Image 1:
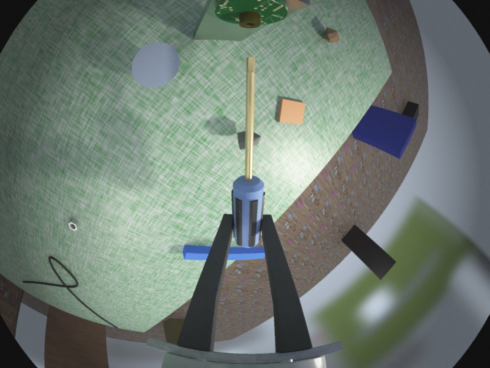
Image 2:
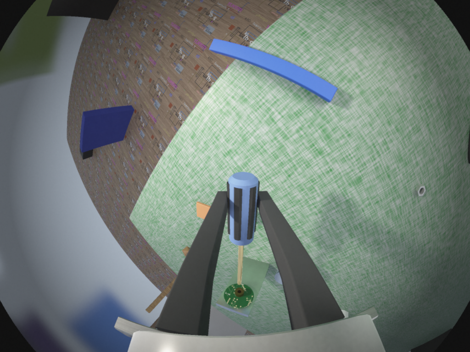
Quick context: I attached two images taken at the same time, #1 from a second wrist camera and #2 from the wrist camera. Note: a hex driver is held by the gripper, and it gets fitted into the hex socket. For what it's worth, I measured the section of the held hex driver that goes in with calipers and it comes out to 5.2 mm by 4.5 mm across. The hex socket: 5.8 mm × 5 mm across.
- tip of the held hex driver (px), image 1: (250, 57)
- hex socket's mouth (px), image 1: (249, 24)
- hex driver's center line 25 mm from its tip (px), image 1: (250, 96)
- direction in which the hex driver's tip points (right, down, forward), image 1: [0.01, -0.86, -0.51]
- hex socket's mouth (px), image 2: (239, 291)
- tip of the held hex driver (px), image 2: (239, 283)
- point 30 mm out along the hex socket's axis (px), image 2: (240, 280)
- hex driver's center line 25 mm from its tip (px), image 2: (239, 273)
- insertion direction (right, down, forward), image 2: [0.00, 0.93, 0.37]
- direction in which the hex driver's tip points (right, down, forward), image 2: [-0.01, 0.93, 0.38]
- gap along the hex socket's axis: 22 mm
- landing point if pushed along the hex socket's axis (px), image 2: (239, 291)
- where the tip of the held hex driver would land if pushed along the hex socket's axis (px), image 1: (250, 25)
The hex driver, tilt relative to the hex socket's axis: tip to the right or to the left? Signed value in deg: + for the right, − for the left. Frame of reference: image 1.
0
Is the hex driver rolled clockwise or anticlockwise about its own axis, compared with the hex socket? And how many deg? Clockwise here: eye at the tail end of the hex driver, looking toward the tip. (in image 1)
Hard to tell from this view: probably between 2° anticlockwise and 54° anticlockwise. I'd look again from closer, or from another side.
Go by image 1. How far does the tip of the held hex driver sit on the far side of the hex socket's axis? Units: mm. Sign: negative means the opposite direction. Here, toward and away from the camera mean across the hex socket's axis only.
0
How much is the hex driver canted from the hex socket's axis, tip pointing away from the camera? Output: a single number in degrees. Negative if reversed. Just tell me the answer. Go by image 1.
0
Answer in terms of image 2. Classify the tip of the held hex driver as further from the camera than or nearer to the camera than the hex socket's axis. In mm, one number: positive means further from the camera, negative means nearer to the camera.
0
